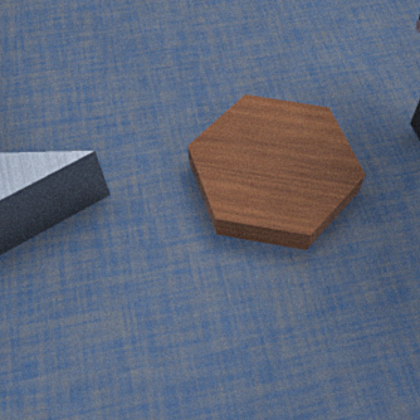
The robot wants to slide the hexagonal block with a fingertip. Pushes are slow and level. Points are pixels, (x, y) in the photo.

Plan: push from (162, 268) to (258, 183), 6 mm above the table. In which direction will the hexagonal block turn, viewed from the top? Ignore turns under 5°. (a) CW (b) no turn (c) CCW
b
